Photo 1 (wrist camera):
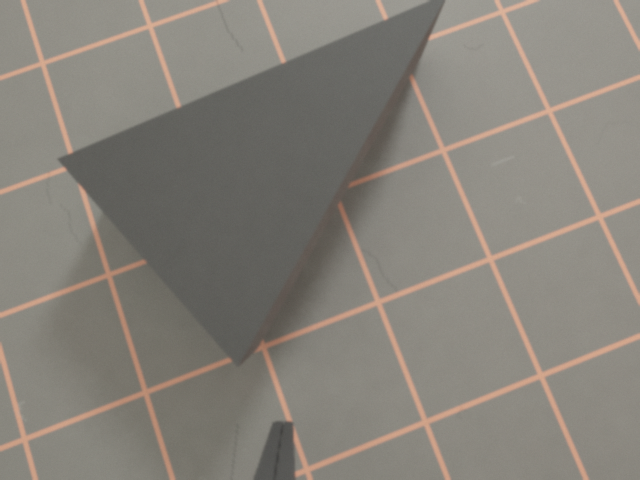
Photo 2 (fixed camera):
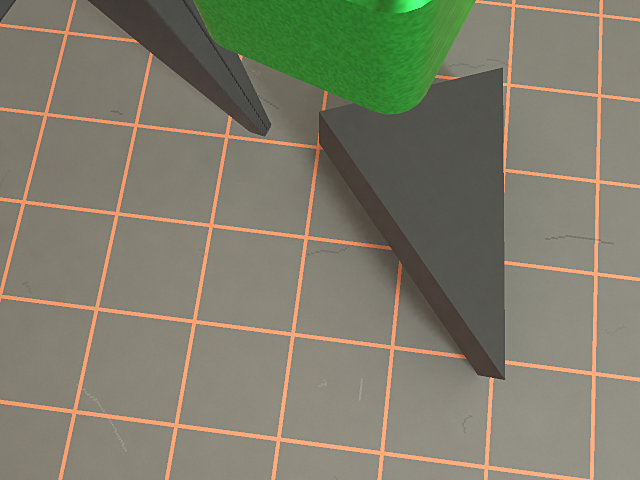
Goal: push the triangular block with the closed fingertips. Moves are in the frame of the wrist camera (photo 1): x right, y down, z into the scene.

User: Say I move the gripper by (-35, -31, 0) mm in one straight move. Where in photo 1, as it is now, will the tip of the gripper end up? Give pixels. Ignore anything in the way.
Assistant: (152, 313)

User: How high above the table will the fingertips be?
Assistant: 13 mm

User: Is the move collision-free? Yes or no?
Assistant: Yes
